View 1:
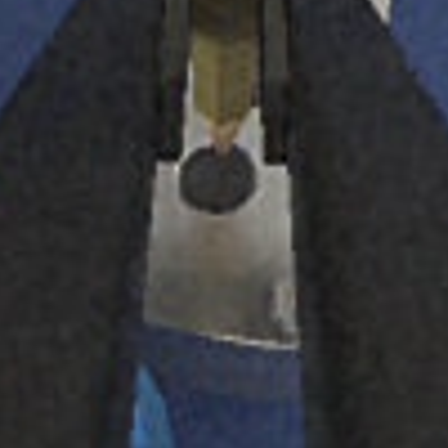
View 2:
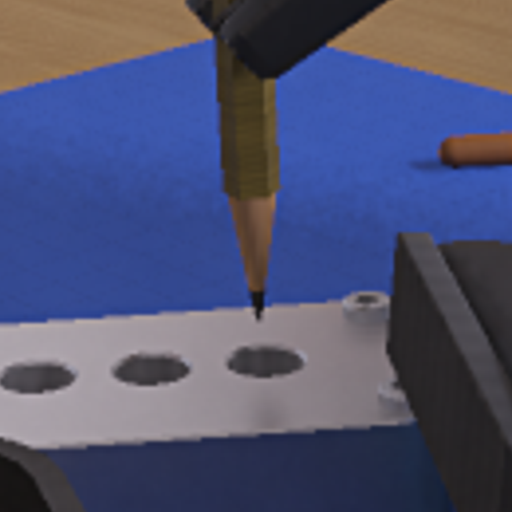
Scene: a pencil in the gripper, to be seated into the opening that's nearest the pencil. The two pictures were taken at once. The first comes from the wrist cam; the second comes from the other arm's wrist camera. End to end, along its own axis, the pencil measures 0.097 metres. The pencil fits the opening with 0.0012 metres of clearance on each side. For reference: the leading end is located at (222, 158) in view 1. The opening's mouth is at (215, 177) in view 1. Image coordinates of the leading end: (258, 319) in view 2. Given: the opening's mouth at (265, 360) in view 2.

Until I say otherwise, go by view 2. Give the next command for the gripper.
It's lined up and straight, so slide it straight in.
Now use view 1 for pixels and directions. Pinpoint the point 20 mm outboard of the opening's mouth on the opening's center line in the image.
(216, 110)
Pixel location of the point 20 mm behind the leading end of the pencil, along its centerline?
(223, 86)
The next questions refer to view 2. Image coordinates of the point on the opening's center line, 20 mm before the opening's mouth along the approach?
(258, 209)
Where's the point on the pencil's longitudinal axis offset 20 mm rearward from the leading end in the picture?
(250, 167)
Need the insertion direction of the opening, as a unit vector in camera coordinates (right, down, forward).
[0.08, 0.97, 0.24]
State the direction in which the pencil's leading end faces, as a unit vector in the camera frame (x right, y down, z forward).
[0.08, 0.97, 0.24]
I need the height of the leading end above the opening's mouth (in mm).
5.2 mm
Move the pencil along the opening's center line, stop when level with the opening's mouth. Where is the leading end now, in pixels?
(260, 358)
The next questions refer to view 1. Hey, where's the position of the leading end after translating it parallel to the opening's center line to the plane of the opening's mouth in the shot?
(222, 174)
